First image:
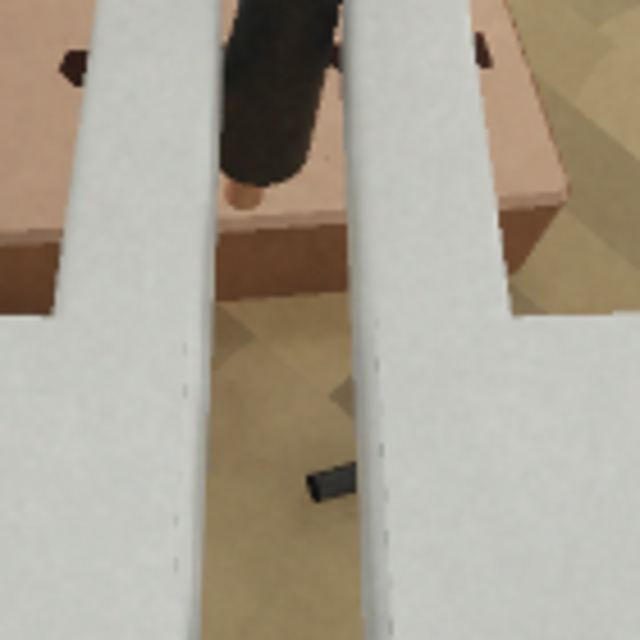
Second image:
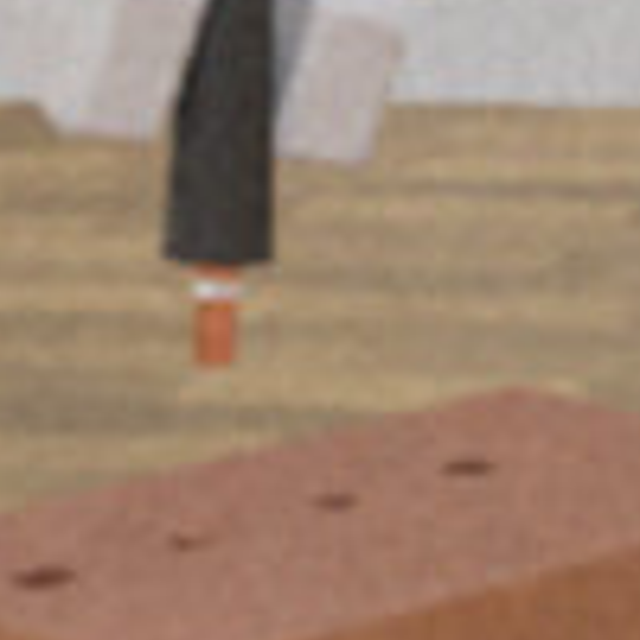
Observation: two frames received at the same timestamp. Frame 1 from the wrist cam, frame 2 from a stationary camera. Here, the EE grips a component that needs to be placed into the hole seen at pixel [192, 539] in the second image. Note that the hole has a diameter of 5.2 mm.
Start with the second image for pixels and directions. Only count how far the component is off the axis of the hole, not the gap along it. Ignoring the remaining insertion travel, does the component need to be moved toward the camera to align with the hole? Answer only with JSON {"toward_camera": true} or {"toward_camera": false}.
{"toward_camera": true}
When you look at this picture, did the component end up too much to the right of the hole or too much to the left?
right
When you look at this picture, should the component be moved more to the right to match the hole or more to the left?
left
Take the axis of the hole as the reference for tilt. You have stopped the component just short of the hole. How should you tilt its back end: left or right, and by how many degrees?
Left, 5°
